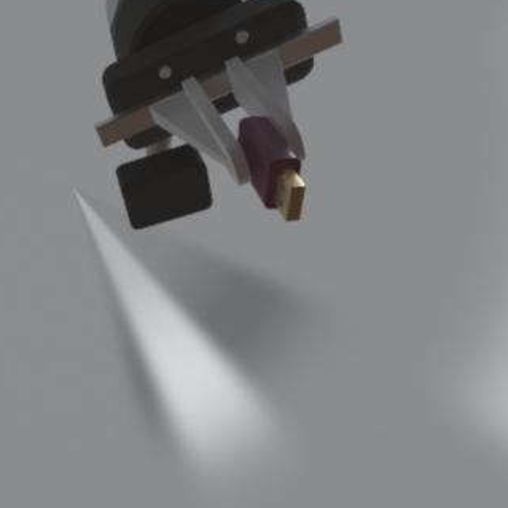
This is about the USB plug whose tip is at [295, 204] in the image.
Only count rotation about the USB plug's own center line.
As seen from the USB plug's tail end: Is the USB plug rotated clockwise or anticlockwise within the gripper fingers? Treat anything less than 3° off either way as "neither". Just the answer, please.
anticlockwise
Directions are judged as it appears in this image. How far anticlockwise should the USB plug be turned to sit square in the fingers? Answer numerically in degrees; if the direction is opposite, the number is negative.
18
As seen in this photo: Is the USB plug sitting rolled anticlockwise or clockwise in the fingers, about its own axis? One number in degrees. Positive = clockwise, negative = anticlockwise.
18
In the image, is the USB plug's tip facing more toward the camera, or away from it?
toward
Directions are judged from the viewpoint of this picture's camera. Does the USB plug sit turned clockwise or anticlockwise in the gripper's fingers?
clockwise
